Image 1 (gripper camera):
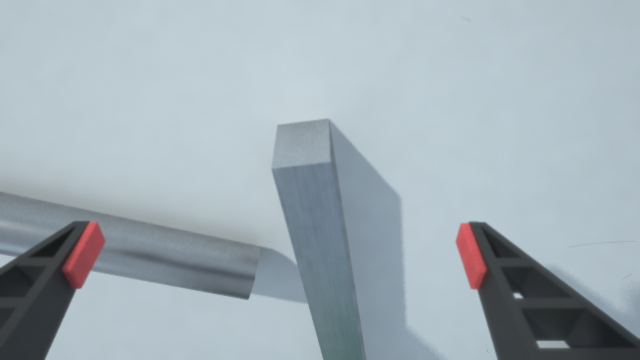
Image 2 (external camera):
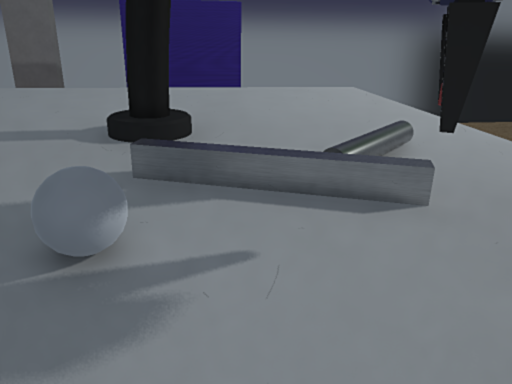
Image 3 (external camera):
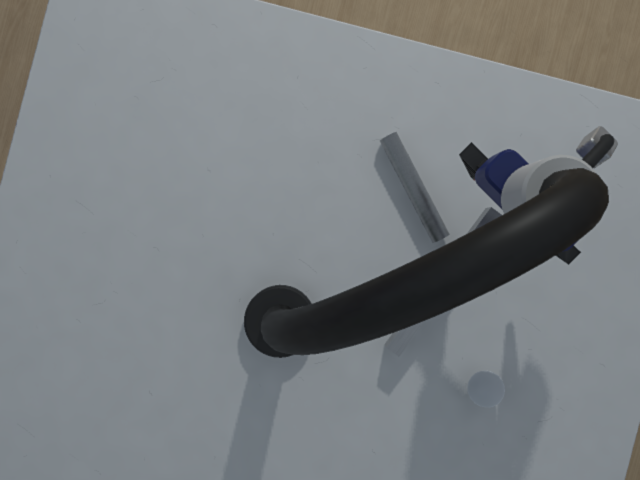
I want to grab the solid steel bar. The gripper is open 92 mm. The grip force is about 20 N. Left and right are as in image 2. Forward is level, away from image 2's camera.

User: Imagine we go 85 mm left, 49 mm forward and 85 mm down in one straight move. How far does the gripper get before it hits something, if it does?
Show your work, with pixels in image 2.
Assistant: Path of the gripper's tip: (444, 116) to (298, 205)
Height above the table: 58 mm to -27 mm
After 63 mm, a finger hits the solid steel rod at (370, 147).
Answer: About 63 mm
